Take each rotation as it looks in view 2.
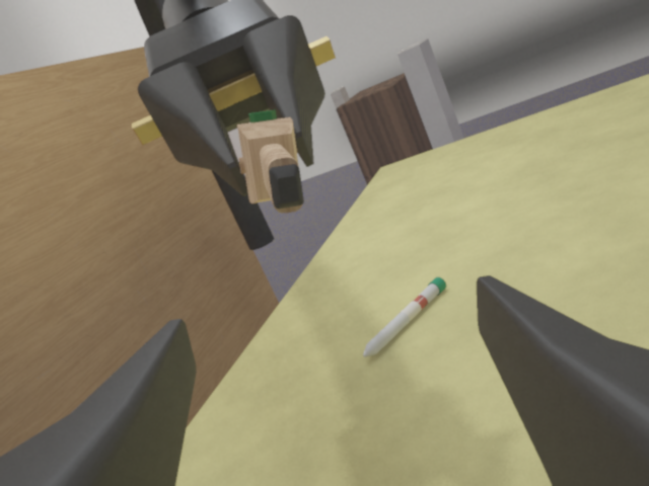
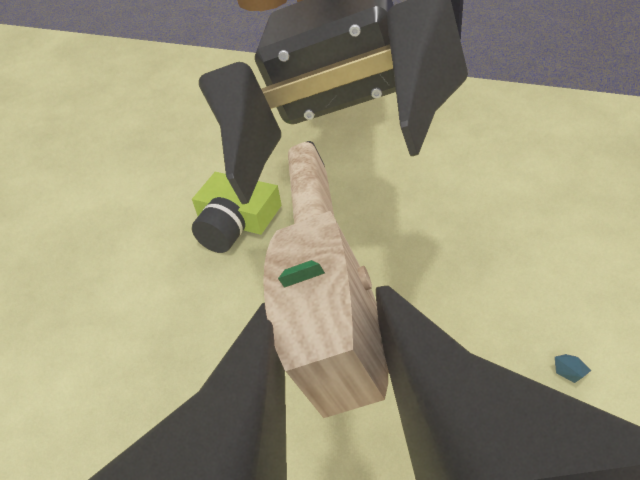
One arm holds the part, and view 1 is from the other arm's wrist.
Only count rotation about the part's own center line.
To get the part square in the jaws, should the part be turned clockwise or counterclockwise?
clockwise
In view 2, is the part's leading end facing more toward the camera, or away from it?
away
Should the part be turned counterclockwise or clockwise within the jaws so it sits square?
clockwise
